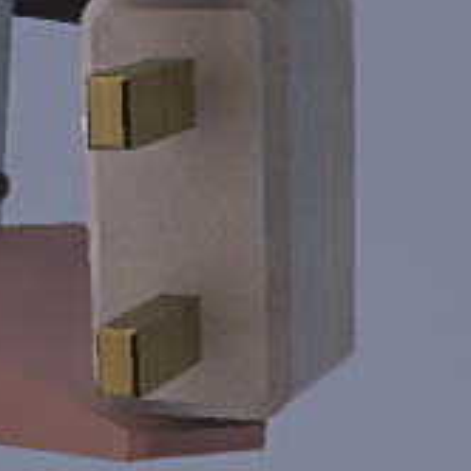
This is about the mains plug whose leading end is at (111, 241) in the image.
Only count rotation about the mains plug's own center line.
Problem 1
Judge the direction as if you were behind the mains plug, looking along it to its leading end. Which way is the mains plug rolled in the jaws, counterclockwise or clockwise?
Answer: clockwise
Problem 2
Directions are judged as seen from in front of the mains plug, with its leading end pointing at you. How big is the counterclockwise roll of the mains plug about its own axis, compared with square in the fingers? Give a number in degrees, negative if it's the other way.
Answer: 8
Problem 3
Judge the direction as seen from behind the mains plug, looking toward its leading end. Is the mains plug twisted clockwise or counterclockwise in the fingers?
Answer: clockwise
